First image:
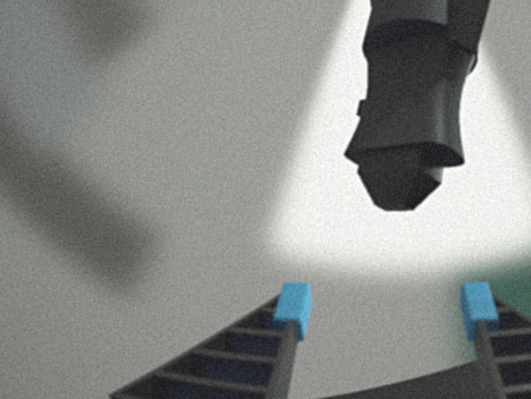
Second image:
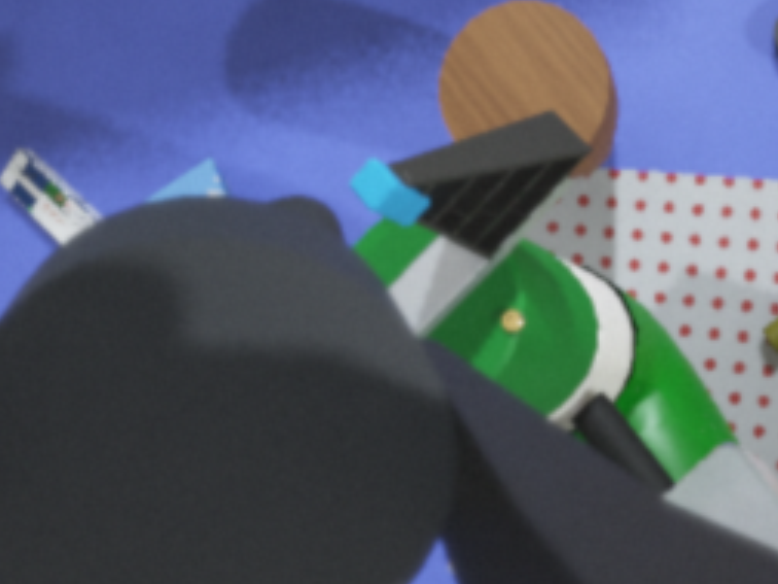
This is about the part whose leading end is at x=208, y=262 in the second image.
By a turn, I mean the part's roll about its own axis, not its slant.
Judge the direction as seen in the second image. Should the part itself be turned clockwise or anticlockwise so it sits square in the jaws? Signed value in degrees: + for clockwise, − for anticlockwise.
18

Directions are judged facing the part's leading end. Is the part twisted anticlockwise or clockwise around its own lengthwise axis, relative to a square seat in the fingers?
Clockwise

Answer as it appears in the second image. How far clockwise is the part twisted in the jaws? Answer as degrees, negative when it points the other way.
-18
